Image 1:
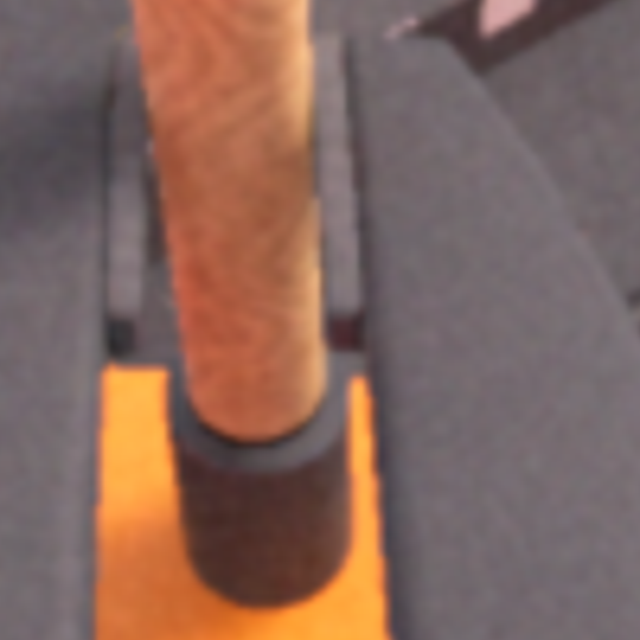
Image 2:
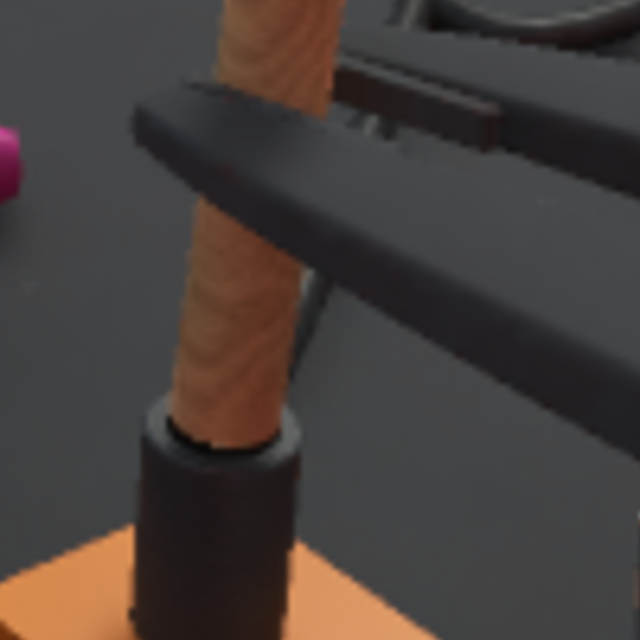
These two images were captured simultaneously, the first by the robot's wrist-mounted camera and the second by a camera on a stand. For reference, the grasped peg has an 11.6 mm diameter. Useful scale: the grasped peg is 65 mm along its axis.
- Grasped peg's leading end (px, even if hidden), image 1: (256, 386)
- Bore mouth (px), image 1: (256, 390)
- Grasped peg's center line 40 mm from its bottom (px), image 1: (229, 104)
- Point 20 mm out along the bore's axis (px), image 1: (244, 250)
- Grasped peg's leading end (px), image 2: (223, 422)
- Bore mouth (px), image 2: (223, 426)
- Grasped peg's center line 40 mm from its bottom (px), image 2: (271, 93)
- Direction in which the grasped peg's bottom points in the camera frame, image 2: [-0.08, 0.89, 0.45]
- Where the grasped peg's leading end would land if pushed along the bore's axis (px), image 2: (223, 425)
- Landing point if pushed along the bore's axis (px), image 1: (256, 389)

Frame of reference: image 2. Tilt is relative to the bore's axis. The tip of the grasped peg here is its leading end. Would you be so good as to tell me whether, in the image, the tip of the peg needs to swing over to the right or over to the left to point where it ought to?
It needs to swing 2.8° over to the right.

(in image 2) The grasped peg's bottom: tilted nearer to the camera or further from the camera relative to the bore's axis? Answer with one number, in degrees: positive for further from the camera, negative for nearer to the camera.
2.4

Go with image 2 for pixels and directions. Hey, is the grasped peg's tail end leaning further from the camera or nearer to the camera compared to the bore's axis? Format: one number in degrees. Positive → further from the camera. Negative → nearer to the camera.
-2.4
